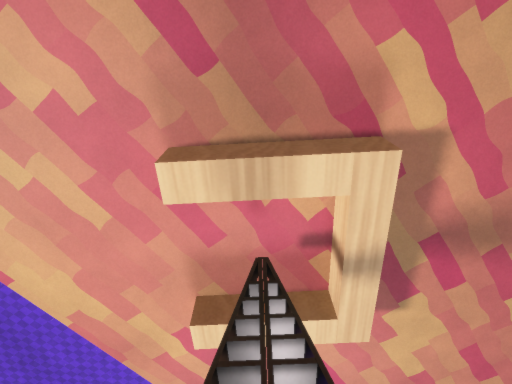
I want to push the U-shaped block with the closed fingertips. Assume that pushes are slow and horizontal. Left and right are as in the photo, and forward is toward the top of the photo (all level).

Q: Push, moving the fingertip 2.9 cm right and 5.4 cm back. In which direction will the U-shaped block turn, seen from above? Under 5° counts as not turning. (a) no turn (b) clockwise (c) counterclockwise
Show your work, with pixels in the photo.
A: The push goes from (262, 263) to (308, 333).
In the photo, it goes mostly down.
The center of mass is at (299, 252). Projected to the push's height, it's at (301, 260).
The push's line passes left of the center of mass.
Pushing down, left of the center of mass, turns it counterclockwise.
Answer: c
